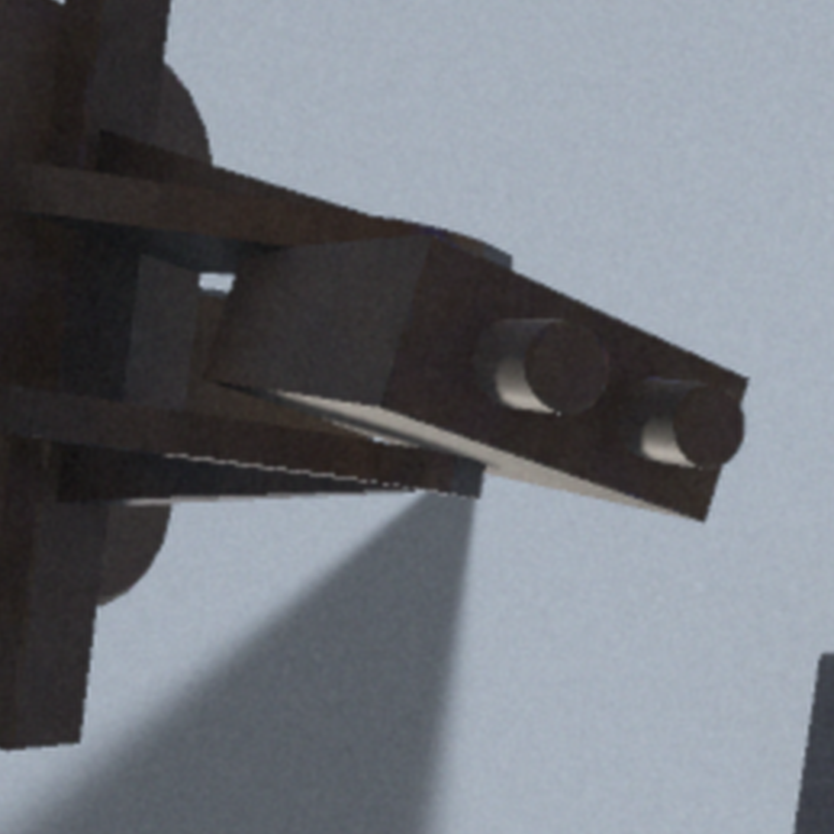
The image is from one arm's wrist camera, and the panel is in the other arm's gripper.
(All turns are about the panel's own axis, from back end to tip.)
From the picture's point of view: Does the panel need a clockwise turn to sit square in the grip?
no
